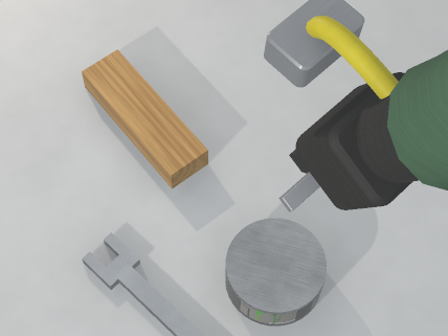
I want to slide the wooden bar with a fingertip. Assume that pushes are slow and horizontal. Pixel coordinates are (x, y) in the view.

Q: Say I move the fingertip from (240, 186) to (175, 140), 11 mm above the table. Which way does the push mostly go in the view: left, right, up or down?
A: left

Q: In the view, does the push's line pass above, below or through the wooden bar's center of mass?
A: Through it

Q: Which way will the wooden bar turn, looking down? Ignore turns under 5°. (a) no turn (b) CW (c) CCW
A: a
